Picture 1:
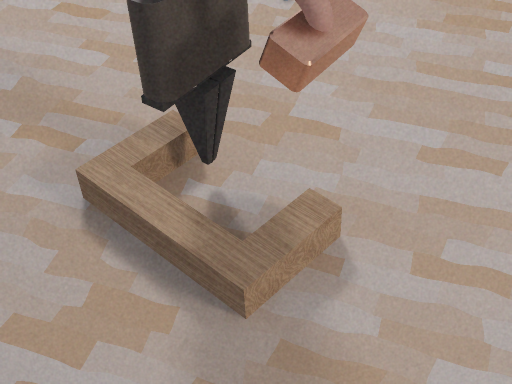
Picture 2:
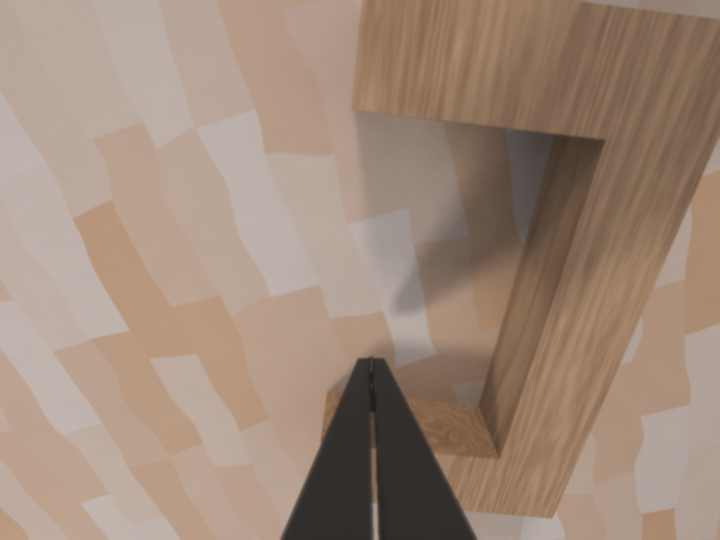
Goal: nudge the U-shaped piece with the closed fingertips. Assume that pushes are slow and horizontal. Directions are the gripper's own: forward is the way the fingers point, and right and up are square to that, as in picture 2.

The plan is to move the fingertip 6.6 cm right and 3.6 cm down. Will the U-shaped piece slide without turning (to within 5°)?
No.

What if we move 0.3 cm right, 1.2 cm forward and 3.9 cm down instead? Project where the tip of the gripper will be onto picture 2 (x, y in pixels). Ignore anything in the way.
(378, 426)

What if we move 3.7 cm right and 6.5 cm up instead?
(506, 164)

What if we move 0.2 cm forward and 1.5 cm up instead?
(371, 321)
